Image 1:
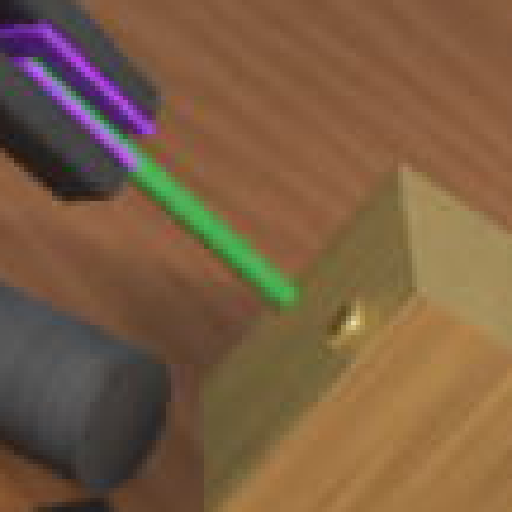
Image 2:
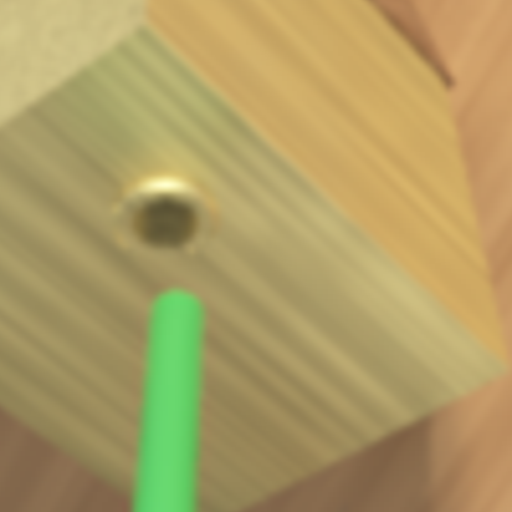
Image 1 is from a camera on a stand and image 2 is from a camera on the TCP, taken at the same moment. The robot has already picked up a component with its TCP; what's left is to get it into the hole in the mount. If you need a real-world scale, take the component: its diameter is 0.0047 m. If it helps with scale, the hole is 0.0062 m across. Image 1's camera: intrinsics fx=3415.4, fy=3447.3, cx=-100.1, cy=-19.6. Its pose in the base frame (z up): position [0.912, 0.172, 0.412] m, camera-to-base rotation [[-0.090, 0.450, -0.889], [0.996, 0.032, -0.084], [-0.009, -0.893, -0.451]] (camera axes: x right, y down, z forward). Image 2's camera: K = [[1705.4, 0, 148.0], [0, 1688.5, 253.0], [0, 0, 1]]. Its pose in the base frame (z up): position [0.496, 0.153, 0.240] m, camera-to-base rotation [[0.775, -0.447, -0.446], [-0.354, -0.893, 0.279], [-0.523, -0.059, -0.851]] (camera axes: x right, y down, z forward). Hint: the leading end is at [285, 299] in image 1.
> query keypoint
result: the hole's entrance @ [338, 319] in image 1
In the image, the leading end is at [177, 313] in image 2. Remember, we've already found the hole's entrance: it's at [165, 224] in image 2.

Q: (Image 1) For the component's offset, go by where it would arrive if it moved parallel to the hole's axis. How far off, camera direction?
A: 2 mm too far from the camera.
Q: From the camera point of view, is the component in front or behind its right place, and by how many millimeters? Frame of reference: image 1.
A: Behind, 2 mm
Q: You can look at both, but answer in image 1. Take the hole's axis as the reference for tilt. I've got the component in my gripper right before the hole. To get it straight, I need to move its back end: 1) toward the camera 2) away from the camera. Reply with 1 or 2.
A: 2
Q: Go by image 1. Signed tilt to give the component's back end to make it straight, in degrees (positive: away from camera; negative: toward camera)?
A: +9°
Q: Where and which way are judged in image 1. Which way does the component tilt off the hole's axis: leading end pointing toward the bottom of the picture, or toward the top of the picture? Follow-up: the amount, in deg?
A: down, 8°
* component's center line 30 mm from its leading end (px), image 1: [161, 190]
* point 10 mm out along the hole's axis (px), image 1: [290, 288]
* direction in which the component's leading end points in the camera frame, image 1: [0.71, 0.61, 0.35]
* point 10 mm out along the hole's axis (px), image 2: [167, 301]
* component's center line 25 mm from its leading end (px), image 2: [165, 498]
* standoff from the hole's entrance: 9 mm
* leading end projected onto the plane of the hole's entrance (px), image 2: [174, 244]
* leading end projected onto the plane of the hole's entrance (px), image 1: [329, 326]
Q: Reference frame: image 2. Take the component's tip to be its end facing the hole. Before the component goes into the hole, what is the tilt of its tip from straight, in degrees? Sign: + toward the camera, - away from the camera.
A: -11°
